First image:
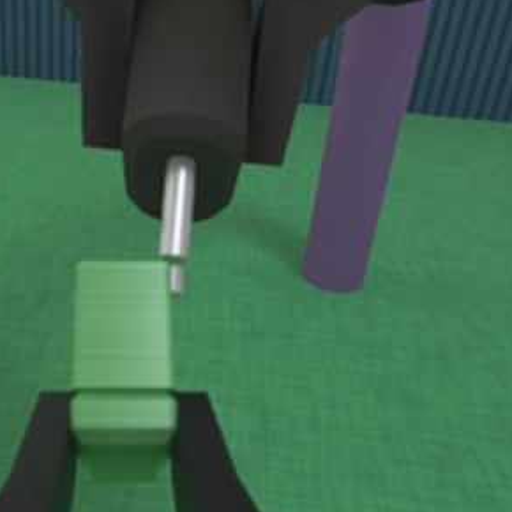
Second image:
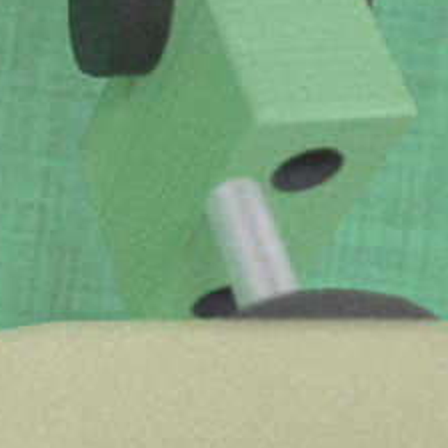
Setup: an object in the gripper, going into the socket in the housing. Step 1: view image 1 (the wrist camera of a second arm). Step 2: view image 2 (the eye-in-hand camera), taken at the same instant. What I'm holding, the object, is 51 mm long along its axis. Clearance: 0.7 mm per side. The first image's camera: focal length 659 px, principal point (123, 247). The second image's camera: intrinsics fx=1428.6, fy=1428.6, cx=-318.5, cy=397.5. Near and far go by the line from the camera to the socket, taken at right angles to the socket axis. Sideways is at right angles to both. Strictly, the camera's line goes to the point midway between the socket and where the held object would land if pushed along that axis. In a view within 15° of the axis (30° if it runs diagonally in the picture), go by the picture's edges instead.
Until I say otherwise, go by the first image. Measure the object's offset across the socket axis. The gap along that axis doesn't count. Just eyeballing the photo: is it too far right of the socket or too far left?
It's too far right.
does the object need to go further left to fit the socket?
yes
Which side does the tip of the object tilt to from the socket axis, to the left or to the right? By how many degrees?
6° left
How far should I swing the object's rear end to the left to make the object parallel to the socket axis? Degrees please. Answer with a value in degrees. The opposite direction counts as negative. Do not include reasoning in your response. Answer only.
6
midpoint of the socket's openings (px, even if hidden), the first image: (123, 306)
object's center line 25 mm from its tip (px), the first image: (182, 144)
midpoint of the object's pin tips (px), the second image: (192, 278)
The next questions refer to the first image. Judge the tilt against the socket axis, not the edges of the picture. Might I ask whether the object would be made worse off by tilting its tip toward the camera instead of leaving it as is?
No
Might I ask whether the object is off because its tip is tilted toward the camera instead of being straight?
No
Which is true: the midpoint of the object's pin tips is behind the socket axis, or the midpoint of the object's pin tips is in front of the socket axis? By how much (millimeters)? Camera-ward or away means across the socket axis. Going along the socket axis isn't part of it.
0.7 mm in front
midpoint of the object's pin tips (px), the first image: (171, 280)
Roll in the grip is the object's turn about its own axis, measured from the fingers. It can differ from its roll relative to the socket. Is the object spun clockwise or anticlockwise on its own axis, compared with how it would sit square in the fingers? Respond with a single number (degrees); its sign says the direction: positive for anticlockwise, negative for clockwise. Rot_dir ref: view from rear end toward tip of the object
-3
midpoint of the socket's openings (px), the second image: (262, 241)
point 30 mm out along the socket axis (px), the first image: (123, 154)
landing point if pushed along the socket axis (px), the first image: (172, 303)
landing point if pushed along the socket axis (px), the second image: (179, 239)
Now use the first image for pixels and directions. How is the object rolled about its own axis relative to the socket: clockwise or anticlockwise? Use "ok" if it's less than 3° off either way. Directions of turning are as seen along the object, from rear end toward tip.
ok
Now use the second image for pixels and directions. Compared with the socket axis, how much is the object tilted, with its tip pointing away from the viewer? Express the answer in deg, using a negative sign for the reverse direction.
11
